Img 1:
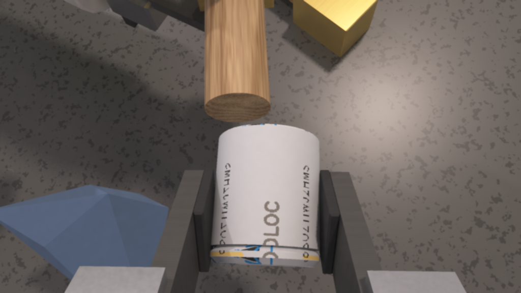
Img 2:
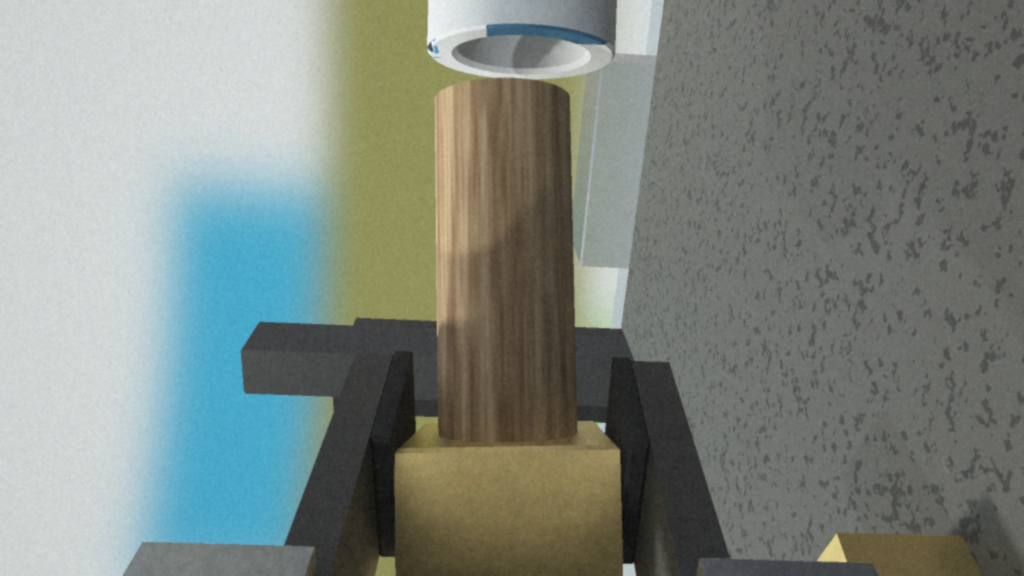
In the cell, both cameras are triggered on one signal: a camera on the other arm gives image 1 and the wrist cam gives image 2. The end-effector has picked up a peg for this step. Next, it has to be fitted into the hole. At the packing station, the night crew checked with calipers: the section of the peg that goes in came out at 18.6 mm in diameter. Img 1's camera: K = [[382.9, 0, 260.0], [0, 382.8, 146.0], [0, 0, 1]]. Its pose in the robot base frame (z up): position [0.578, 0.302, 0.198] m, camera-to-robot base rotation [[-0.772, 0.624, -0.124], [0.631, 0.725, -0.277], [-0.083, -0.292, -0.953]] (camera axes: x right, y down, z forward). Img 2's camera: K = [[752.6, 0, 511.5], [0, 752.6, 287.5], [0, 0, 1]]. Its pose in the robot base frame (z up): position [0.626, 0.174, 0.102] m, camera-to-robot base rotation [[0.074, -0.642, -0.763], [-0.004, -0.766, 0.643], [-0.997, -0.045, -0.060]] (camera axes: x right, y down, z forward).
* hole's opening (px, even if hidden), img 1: (269, 141)
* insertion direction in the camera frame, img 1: [-0.04, 0.95, -0.31]
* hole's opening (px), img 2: (521, 56)
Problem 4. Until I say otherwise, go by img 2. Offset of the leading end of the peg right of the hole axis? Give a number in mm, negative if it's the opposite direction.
-2.5
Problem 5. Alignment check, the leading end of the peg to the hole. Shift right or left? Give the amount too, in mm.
right, 2.5 mm
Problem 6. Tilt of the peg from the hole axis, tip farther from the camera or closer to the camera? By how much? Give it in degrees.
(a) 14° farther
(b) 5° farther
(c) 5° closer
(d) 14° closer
b
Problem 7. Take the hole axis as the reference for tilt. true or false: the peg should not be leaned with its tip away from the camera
true
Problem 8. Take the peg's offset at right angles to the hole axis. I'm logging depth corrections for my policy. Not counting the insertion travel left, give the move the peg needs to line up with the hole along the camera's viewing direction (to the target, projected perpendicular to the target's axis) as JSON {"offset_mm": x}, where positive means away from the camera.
{"offset_mm": 9.1}
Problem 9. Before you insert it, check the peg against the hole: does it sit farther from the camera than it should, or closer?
Closer
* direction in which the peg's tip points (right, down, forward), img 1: [0.05, 0.94, -0.35]
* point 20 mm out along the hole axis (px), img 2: (517, 190)
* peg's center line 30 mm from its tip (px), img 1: (235, 21)
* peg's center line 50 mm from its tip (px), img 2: (508, 468)
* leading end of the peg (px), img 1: (237, 108)
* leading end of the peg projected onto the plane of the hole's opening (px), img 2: (504, 37)
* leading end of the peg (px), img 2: (502, 100)
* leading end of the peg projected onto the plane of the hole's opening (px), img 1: (235, 137)
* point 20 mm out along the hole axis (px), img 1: (271, 77)
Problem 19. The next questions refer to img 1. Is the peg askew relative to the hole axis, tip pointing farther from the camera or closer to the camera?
closer
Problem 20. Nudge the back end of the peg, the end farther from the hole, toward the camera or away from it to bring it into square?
Toward the camera
